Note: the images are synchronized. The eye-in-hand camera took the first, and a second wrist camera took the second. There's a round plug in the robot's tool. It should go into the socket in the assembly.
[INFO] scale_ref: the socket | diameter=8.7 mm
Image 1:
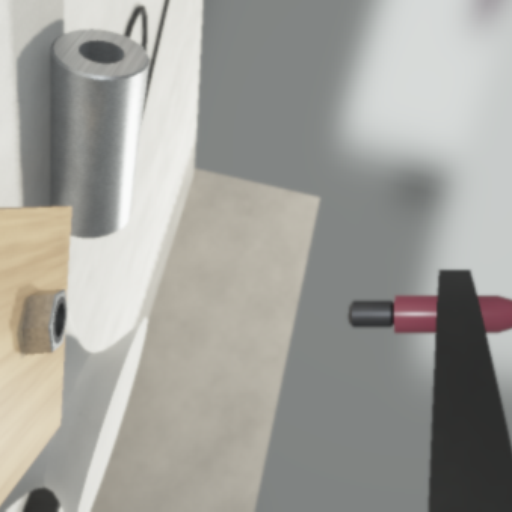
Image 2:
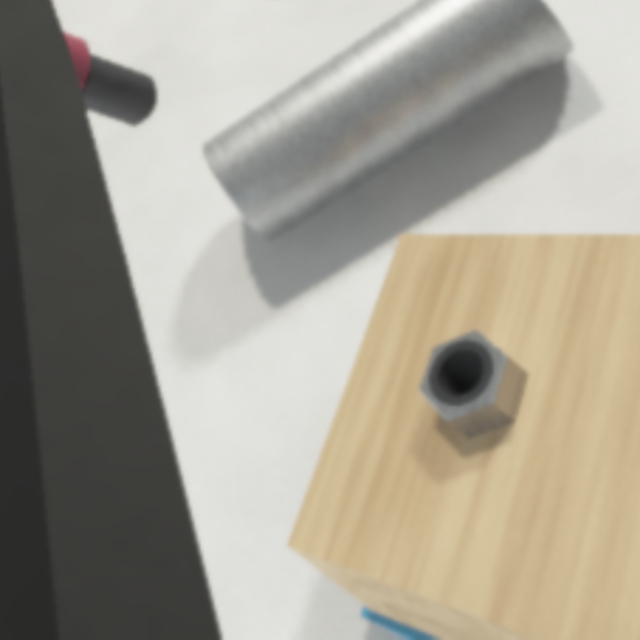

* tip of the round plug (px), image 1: [349, 313]
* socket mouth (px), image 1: [59, 319]
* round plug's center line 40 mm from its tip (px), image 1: [479, 313]
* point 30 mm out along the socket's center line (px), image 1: [184, 311]
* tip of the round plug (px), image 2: [146, 102]
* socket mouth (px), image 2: [460, 372]
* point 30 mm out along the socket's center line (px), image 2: [341, 270]
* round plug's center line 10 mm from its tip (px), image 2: [91, 82]
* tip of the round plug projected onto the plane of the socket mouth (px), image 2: [476, 385]
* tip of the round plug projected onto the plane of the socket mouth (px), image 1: [57, 335]

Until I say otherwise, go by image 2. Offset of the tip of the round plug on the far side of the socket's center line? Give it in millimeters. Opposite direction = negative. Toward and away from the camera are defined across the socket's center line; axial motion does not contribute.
-4.2

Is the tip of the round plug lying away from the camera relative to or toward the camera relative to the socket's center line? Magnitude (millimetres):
toward, 4.2 mm

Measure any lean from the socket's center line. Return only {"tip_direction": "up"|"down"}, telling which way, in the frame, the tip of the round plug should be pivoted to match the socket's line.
{"tip_direction": "down"}

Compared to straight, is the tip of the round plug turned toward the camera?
No

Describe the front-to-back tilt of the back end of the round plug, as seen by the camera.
Leaning toward the camera
